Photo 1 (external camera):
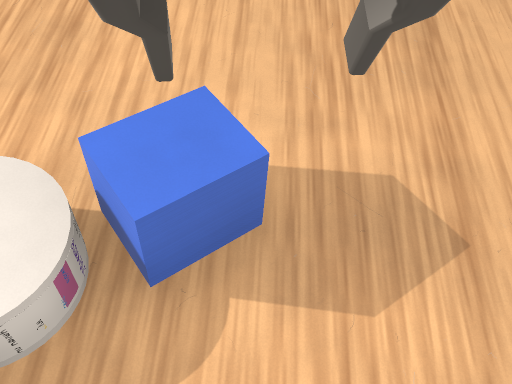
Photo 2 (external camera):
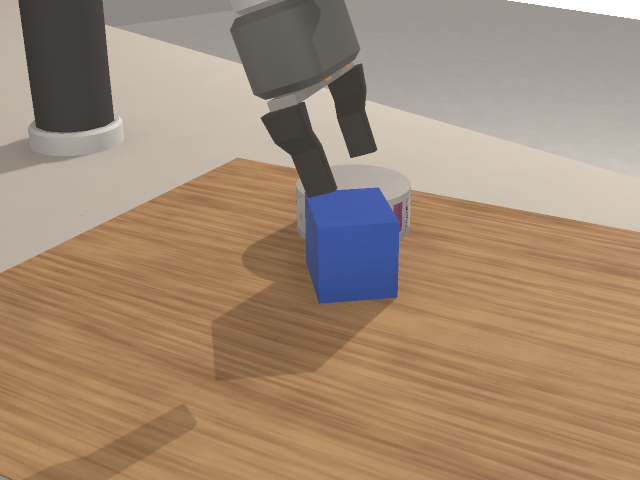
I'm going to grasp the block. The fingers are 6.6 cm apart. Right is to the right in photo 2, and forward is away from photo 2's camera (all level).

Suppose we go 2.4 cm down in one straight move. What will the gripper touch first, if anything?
Nothing
